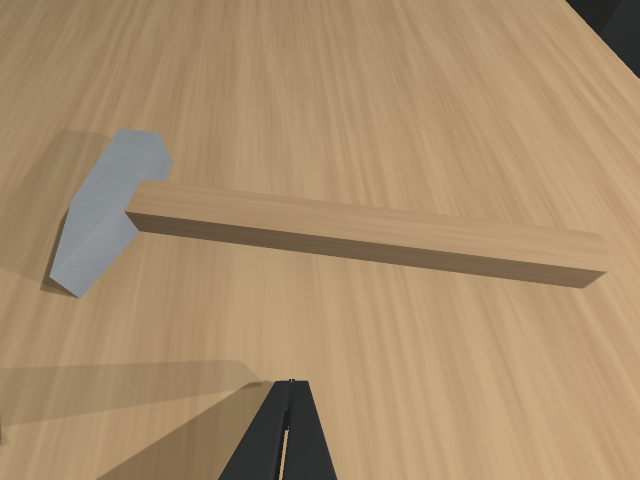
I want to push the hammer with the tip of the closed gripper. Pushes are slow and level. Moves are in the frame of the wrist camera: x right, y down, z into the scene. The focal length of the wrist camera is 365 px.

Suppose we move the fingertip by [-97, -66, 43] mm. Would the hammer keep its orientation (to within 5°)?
No.

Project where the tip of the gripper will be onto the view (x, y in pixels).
[85, 205]
